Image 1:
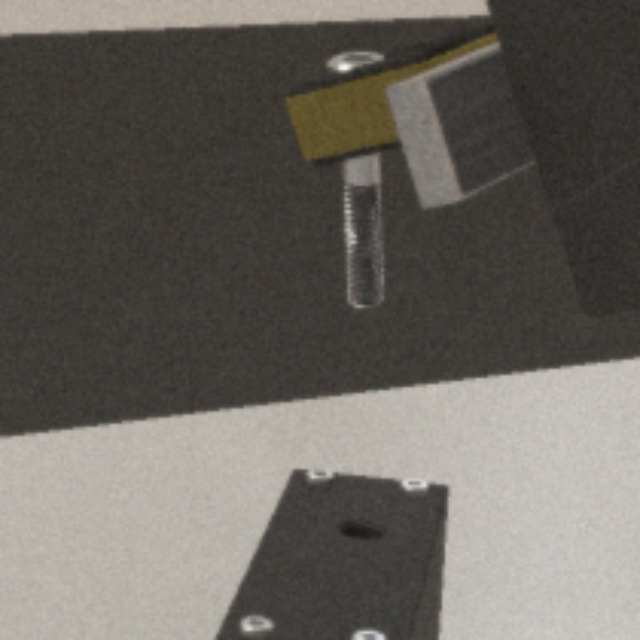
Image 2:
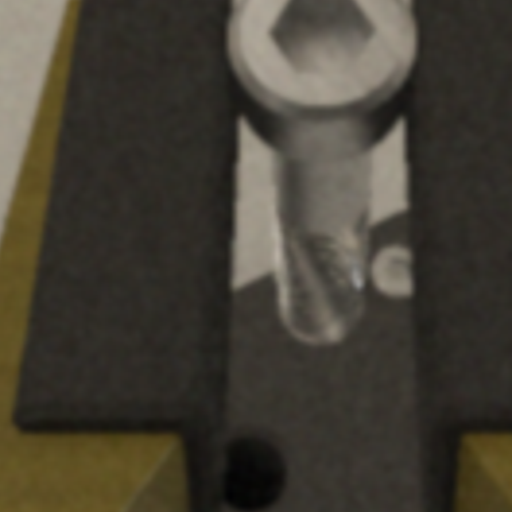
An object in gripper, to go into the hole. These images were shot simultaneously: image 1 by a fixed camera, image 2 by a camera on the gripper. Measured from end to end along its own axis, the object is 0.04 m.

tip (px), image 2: (321, 303)
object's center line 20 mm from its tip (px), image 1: (362, 182)
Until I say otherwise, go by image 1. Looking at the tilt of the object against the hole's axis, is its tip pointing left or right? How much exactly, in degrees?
5° right
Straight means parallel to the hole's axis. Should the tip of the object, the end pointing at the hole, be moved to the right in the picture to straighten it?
No
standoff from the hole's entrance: 37.7 mm
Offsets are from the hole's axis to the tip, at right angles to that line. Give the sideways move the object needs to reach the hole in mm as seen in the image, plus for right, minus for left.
+1.4 mm
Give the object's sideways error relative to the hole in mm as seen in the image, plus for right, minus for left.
-1.4 mm
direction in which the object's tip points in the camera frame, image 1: [0.06, 0.95, 0.29]
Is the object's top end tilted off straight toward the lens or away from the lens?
Toward the lens, 6 degrees.
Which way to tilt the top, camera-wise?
Away from the camera.
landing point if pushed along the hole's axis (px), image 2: (265, 441)
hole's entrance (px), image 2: (250, 471)
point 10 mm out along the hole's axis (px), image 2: (262, 442)
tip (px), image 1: (366, 301)
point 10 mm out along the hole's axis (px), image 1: (365, 471)
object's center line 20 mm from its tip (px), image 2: (321, 190)
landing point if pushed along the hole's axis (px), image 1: (353, 523)
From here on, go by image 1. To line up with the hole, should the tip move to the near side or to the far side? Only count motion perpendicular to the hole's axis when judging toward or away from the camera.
near side
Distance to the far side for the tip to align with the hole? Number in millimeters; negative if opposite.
-2.5
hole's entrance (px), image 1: (362, 529)
